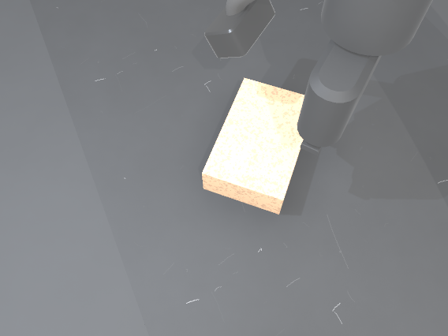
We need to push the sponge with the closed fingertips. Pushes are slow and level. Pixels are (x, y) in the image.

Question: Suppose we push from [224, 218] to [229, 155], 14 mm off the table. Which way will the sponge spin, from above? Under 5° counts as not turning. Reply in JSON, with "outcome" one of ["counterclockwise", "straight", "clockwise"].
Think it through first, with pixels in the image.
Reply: In the image, it goes mostly up.
The center of mass is at [260, 142].
The push's line passes left of the center of mass.
Pushing up, left of the center of mass, turns it clockwise.
Answer: {"outcome": "clockwise"}
